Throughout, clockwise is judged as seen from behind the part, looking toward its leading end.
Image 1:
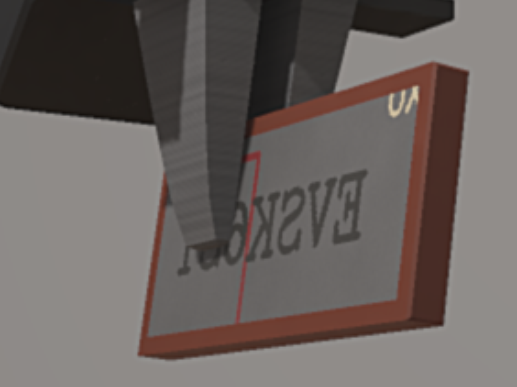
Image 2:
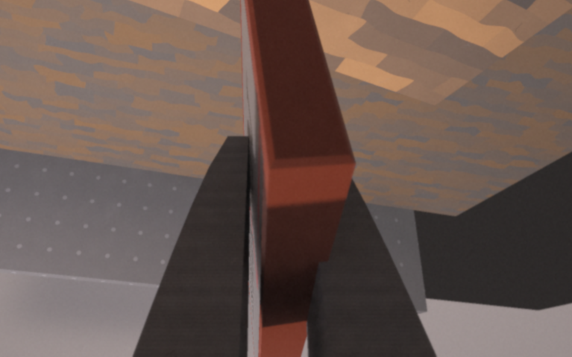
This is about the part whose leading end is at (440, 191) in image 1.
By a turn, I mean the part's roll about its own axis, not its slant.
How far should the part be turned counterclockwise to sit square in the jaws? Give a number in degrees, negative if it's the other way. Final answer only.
-5

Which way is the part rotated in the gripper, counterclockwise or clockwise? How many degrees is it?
5° counterclockwise
